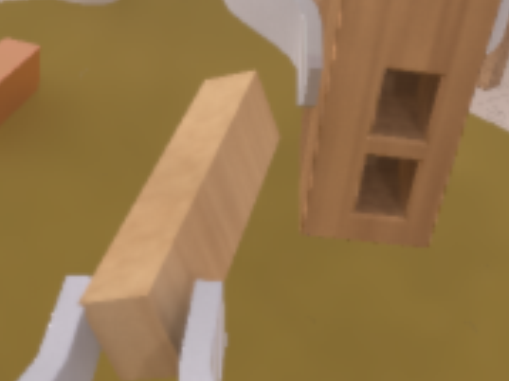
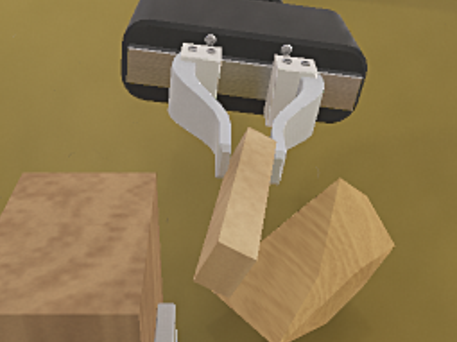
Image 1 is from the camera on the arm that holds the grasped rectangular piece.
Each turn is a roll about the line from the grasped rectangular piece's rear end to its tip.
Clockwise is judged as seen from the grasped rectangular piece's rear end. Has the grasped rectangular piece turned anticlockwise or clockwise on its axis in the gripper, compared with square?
Anticlockwise

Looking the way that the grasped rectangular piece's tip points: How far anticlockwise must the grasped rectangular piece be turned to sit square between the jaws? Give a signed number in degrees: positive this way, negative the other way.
-18.3

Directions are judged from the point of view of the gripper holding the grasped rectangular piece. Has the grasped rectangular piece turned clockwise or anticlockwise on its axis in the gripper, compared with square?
Anticlockwise

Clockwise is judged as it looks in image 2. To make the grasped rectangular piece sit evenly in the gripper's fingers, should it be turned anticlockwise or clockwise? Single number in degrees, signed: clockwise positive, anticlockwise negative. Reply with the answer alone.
-18.3
